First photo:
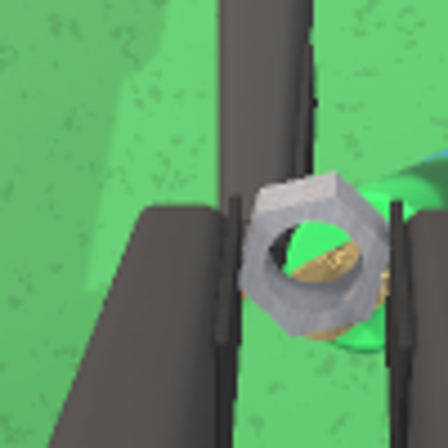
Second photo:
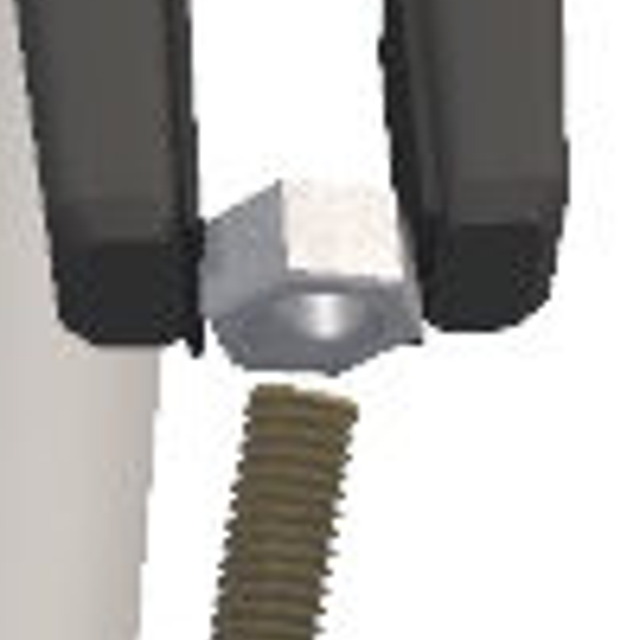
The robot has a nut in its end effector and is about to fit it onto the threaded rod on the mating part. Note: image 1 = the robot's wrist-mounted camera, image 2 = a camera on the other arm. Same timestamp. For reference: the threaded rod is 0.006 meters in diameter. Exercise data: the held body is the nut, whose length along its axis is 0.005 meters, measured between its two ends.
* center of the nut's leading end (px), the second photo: (314, 329)
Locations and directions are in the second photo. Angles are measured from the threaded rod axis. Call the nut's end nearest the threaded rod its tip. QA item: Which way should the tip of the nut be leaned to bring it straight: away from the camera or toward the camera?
The tip should be leaned 16° away from the camera.
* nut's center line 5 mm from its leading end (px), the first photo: (314, 267)
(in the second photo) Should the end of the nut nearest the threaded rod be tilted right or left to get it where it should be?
left
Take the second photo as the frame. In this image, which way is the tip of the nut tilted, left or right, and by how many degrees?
Right, 12 degrees
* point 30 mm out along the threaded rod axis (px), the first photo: (206, 373)
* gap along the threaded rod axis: 2.4 mm
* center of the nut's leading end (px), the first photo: (314, 239)
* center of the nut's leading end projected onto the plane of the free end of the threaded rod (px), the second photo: (306, 378)
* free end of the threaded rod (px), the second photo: (304, 398)
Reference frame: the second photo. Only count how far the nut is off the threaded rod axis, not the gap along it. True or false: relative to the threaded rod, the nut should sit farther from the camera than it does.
True
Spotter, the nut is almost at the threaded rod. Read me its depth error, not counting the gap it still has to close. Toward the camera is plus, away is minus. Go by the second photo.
+4.9 mm
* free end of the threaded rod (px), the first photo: (318, 302)
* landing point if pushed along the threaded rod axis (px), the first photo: (321, 235)
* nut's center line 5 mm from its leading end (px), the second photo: (307, 237)
